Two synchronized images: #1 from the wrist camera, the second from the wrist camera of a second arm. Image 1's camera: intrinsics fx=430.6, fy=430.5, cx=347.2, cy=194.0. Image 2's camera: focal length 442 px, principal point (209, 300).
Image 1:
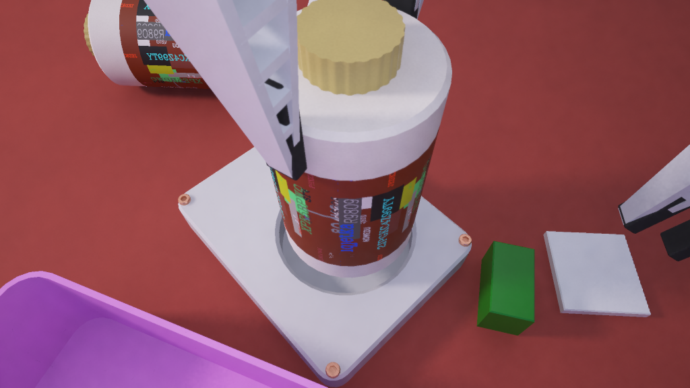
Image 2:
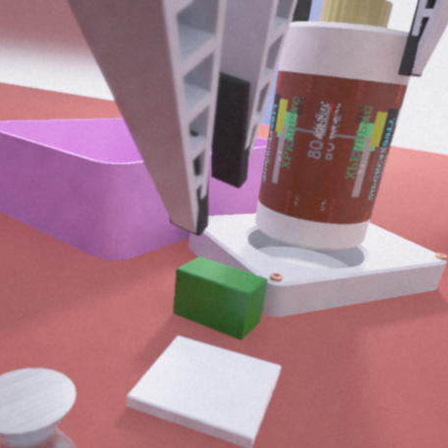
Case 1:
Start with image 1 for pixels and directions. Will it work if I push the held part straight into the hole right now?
Yes. It's lined up and straight, so push it straight in.
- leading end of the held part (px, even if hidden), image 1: (348, 219)
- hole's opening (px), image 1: (345, 227)
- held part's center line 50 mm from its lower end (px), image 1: (349, 161)
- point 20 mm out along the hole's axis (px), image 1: (345, 207)
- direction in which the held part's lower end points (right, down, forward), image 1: [0.00, 0.54, 0.84]
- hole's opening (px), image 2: (305, 242)
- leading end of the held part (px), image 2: (308, 231)
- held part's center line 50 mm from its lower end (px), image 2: (327, 144)
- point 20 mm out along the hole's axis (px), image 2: (312, 211)
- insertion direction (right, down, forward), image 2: [-0.10, 0.88, 0.47]
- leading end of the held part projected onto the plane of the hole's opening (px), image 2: (305, 243)
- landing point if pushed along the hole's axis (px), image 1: (348, 227)
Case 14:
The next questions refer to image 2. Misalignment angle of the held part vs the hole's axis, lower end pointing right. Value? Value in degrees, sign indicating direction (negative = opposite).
0
